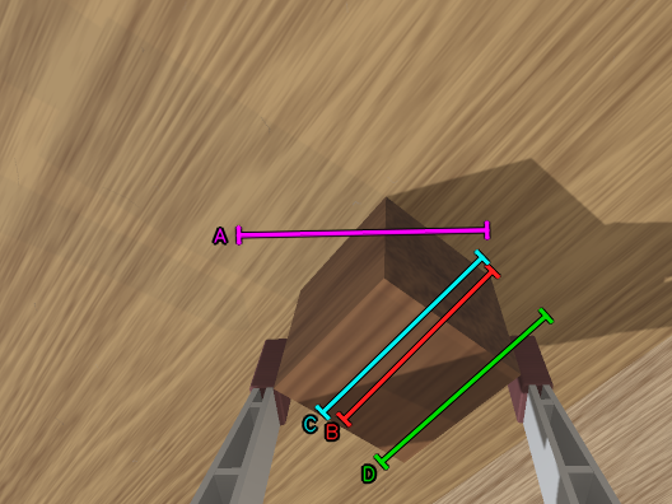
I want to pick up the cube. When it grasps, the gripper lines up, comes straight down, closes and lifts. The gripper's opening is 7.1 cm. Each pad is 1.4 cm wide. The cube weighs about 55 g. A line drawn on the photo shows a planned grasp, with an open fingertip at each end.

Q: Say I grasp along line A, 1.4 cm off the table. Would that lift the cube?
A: No.
